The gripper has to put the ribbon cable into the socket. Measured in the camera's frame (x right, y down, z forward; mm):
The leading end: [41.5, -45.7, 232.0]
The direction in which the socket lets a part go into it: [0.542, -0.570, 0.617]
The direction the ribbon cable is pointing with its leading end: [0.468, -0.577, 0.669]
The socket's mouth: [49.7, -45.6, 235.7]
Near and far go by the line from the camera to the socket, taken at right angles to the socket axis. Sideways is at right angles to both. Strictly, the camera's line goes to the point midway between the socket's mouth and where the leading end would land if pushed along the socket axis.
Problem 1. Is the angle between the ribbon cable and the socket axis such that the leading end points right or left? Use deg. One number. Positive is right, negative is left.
-3.4
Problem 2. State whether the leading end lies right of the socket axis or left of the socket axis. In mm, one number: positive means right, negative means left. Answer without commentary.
-6.1
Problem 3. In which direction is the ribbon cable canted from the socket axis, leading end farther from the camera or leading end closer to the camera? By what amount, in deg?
farther, 4.0°
